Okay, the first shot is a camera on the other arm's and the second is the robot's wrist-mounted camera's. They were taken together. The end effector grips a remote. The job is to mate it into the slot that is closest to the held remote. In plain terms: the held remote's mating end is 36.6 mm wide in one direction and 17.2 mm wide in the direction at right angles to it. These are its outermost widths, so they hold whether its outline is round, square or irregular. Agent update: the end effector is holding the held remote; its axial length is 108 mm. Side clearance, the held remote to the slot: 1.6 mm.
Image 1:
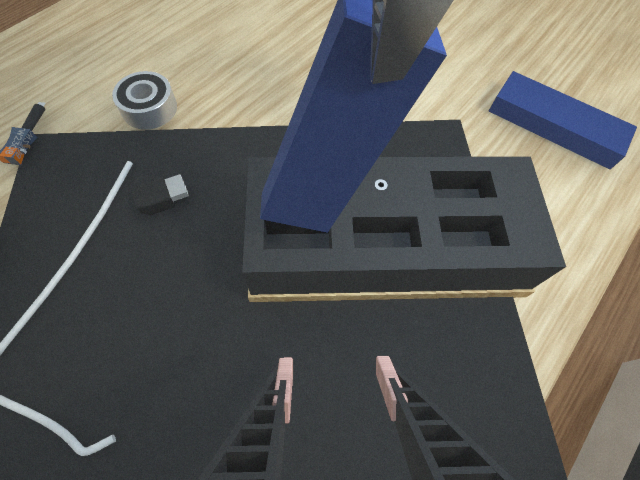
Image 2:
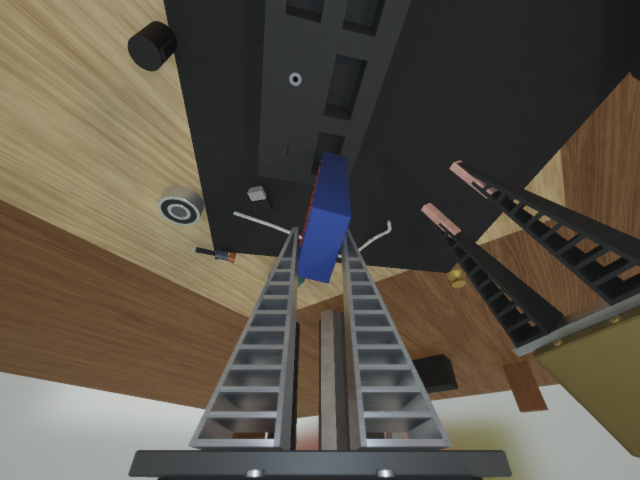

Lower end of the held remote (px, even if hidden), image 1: (294, 213)
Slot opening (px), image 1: (297, 233)
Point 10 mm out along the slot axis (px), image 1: (297, 224)
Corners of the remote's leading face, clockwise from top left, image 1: (262, 194), (325, 208), (326, 232), (260, 219)
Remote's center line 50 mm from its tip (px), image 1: (329, 146)
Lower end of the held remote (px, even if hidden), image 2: (328, 177)
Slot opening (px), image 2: (326, 156)
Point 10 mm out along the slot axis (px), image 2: (327, 163)
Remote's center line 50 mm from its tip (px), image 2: (326, 201)
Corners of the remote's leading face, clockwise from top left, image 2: (324, 151), (345, 157), (332, 201), (313, 195)
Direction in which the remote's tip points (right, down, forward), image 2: [0.06, -0.51, 0.86]
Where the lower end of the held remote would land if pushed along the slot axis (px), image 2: (328, 158)
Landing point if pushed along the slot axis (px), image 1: (295, 235)
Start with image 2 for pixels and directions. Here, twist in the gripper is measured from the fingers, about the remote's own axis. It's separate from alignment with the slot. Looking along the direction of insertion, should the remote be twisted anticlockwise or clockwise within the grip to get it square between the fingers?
anticlockwise
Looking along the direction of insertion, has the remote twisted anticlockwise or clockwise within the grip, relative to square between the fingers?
clockwise
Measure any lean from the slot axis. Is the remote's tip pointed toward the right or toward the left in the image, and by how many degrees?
Toward the right, 3°
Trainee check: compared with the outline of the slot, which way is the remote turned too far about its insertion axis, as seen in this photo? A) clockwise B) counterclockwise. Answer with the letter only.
A
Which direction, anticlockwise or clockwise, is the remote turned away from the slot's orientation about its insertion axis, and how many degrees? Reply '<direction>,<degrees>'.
clockwise,2
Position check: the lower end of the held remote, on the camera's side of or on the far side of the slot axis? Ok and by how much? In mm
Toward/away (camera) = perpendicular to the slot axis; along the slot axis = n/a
Far side, 1.6 mm
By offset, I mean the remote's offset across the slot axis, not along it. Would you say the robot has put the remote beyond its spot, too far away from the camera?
Yes
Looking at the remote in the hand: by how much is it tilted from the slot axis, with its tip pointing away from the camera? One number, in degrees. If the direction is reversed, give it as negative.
20
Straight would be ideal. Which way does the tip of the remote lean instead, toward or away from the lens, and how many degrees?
Away from the lens, 20°
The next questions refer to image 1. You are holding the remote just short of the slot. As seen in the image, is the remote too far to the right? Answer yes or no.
No
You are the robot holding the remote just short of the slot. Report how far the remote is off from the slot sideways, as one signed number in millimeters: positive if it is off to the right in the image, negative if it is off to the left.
-1.4 mm
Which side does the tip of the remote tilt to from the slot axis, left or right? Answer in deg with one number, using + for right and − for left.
-19
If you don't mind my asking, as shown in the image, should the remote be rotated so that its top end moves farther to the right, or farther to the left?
Its top end should move 19° farther to the left.
